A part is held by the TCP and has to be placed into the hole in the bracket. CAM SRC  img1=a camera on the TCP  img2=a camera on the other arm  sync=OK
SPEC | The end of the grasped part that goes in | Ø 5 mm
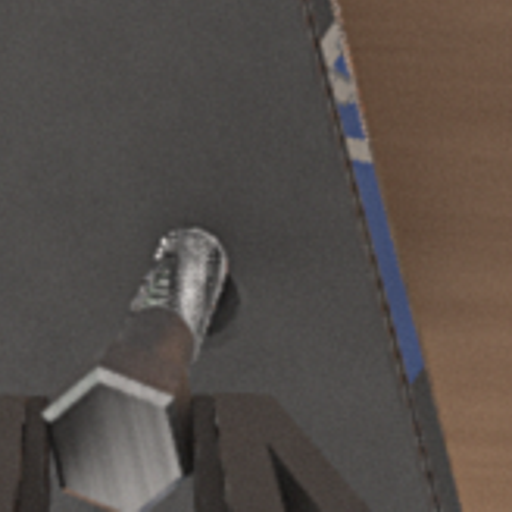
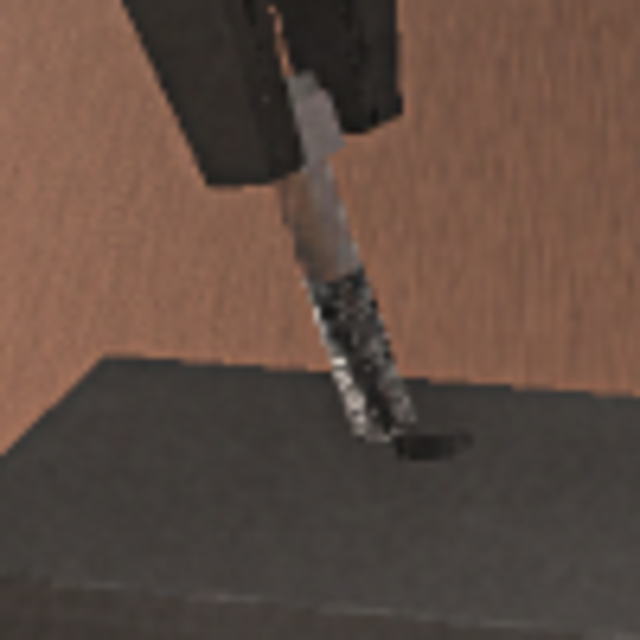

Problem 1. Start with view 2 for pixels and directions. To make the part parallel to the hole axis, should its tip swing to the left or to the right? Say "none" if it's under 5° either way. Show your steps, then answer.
Tip at [385, 427]
20 mm back along its center line: [308, 199]
If it were straight, that would be at [367, 183]
The difference has a component of 60.2 px to the left
At about 13.11 px/mm, that's 60.2 / 13.11 = 4.6 mm
Its rear end leans asin(4.6 / 20) = 13° that way, so its tip points to the right
Answer: left
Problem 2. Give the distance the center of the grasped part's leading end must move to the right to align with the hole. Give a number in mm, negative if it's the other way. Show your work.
Tip at [385, 427], hole at [429, 441]
Gap along the axis ≈ 0.7 mm
Pushed straight in, it lands at [386, 435]
Its miss has a component of 42.2 px to the left
Scale that way ≈ 12.66 px/mm
Offset = 42.2 / 12.66 = 3.3 mm
Answer: +3.3
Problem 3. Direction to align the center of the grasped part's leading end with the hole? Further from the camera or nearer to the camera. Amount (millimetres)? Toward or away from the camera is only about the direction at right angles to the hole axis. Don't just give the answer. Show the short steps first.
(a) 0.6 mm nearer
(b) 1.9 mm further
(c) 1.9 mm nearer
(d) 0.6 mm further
View 2: tip at [385, 427], hole at [429, 441]
View 1: tip at [192, 261], hole at [198, 304]
Let g be the gap along the axis, d the offset away from view 2's camera, and s the offset to the right in view 2
s ≈ -3.3 mm
In view 2 it looks 1.4 mm out along the axis: 0.92 g + 0.4 d = 1.4
In view 1 it looks -0.2 mm across the axis (right is positive): 0.84 d + 0.54 s = -0.2
Solving: g = 0.7 mm, d = 1.9 mm
Answer: c
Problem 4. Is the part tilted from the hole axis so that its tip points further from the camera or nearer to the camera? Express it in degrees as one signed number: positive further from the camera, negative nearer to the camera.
+3
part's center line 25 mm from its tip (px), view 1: [126, 420]
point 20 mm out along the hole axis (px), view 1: [207, 485]
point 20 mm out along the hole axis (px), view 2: [412, 197]
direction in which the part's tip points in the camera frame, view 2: [0.28, 0.77, 0.57]
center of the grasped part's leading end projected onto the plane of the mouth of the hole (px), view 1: [192, 255]
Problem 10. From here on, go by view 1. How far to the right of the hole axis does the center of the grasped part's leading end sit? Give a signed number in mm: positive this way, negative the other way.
-0.2
